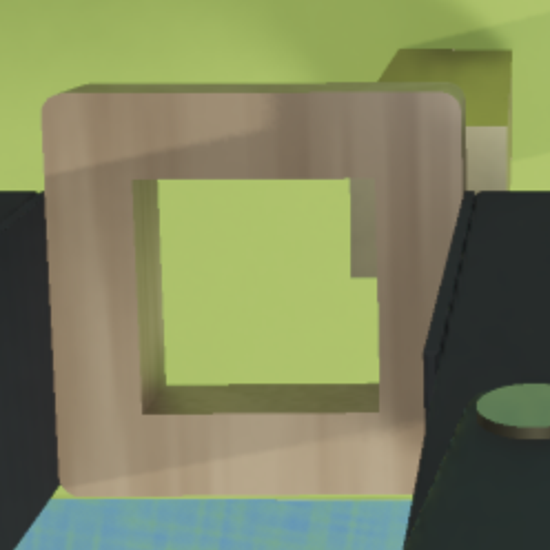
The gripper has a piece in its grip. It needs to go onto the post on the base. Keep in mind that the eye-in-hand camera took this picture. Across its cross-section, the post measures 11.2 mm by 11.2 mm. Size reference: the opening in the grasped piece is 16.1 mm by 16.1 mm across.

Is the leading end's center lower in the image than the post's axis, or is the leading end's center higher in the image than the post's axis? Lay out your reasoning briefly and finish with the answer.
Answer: Leading end at (274,274), post at (428,202)
Gap along the axis ≈ 0.8 mm
Pushed straight on, it lands at (276,272)
Its miss has a component of 68.1 px toward the bottom of the picture
Scale that way ≈ 13.56 px/mm
Offset = 68.1 / 13.56 = 5.0 mm
Answer: lower
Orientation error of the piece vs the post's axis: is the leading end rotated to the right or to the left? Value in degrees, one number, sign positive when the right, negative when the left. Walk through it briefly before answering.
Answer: Leading end at (274,274)
10 mm back along its center line: (250,306)
If it were straight, that would be at (251,313)
The difference has a component of 0.7 px to the left
At about 15.34 px/mm, that's 0.7 / 15.34 = 0.0 mm
Its back end leans asin(0.0 / 10) = 0° that way
Answer: 0
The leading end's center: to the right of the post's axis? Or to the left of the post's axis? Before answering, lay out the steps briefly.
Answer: Leading end at (274,274), post at (428,202)
Gap along the axis ≈ 0.8 mm
Pushed straight on, it lands at (276,272)
Its miss has a component of 153.9 px to the left
Scale that way ≈ 13.97 px/mm
Offset = 153.9 / 13.97 = 11.0 mm
Answer: left
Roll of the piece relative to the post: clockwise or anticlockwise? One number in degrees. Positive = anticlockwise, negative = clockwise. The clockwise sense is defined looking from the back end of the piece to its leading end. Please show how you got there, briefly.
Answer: Across its leading end, its midline runs from (80,276) to (467,273)
Matched to the post, that would run from (80,273) to (467,276)
So it's rolled about 1° anticlockwise
Answer: 1
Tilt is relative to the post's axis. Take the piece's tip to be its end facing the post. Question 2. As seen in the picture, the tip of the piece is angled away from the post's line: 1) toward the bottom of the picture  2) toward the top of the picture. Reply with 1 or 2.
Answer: 1
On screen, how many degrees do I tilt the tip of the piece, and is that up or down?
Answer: 3°, up
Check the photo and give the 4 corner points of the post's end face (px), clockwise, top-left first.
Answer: (349,125), (507,126), (506,279), (350,278)
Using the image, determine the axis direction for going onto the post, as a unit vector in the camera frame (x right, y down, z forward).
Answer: [-0.03, -0.20, 0.98]
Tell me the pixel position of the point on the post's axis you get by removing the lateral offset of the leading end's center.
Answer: (427,205)
